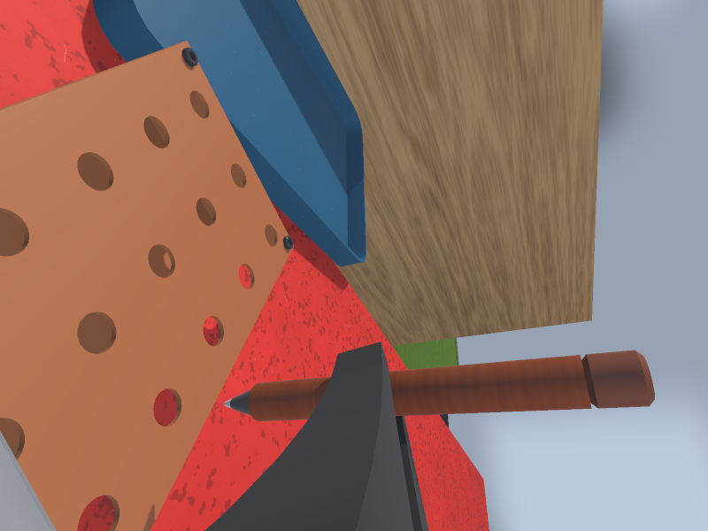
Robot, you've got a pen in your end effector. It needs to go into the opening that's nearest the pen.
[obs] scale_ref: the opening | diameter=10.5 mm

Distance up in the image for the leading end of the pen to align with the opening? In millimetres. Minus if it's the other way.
0.5
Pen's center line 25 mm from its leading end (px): (303, 399)
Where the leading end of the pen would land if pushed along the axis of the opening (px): (164, 409)
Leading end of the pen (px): (225, 403)
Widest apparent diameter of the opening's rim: 39 px
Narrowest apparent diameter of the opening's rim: 28 px

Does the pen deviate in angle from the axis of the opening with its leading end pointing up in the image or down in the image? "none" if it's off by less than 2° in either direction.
none

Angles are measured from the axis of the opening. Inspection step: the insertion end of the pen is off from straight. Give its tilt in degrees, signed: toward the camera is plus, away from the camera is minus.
-5°
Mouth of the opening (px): (168, 407)

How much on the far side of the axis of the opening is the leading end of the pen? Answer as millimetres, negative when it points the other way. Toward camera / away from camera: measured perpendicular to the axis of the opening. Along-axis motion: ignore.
-1.2
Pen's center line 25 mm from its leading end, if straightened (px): (308, 396)
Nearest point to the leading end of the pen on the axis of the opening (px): (228, 401)
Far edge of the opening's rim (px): (181, 405)
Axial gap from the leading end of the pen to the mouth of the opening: 21.0 mm
